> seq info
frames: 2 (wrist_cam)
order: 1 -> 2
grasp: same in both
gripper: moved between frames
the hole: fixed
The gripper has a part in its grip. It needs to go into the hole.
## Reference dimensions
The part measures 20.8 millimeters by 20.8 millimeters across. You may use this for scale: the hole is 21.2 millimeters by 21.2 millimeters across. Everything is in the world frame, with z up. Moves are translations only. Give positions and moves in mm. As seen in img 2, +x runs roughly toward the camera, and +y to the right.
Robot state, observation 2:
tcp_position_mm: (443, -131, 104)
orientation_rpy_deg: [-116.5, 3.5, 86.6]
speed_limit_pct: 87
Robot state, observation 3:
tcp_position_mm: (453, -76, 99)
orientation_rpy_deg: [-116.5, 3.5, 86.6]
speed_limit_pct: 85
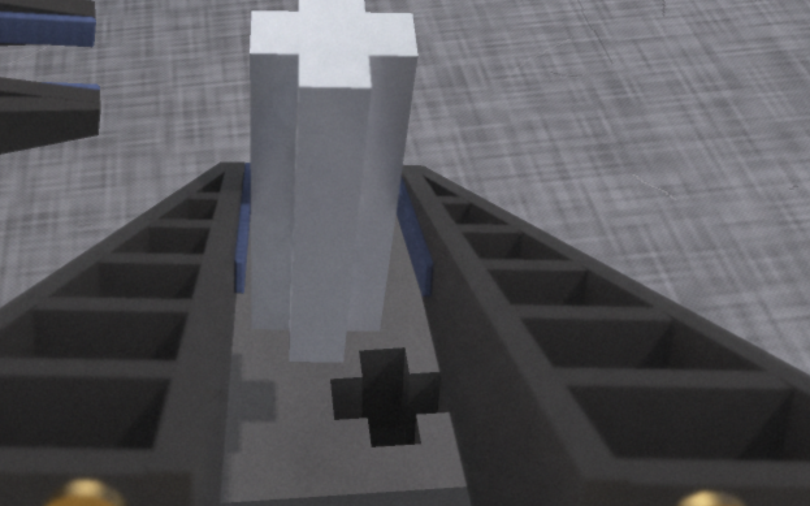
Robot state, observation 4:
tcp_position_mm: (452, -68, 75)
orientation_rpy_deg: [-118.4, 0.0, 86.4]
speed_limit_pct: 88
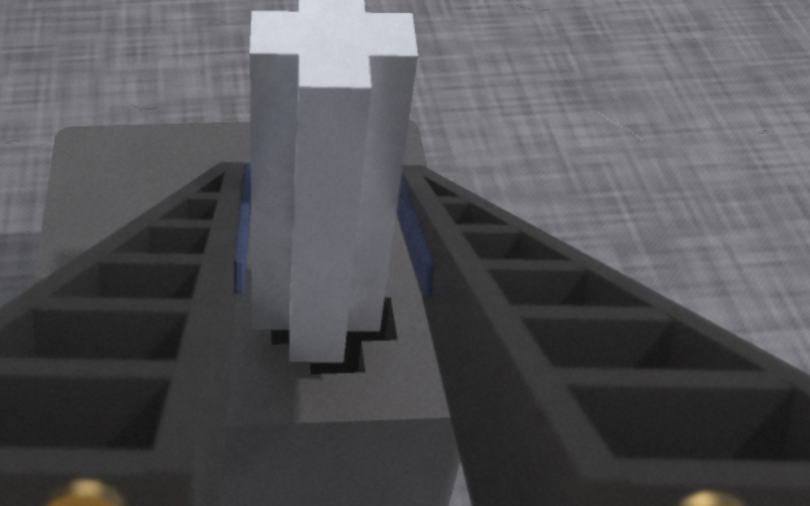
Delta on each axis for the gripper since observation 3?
(-1, 8, -24)
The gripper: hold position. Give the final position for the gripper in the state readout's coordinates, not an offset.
(452, -68, 75)
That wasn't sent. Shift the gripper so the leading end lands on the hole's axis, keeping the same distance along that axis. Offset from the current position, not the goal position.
(-1, 3, 0)
